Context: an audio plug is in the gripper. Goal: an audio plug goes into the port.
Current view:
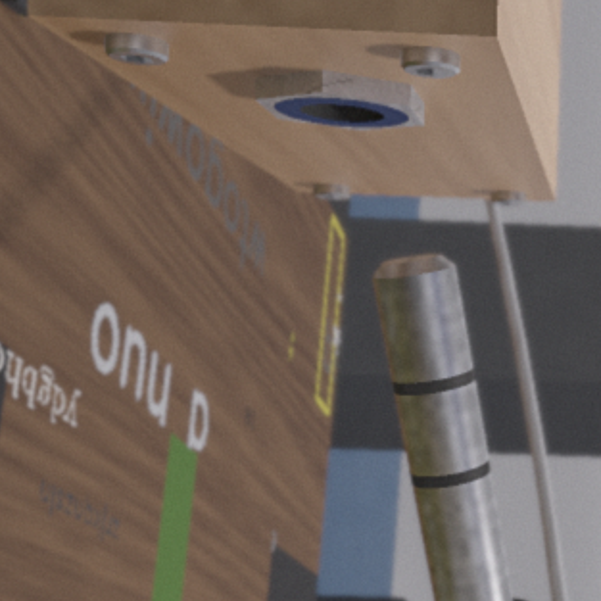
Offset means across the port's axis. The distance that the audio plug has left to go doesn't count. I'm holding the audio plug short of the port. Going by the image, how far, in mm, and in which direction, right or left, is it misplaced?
5.7 mm, right
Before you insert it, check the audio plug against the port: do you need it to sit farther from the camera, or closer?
Farther
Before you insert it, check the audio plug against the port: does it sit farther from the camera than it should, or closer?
Closer
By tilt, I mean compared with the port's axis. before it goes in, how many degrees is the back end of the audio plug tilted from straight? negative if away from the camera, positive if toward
-11°
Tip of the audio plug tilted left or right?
Left
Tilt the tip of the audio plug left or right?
Right
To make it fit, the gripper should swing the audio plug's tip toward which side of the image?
Right
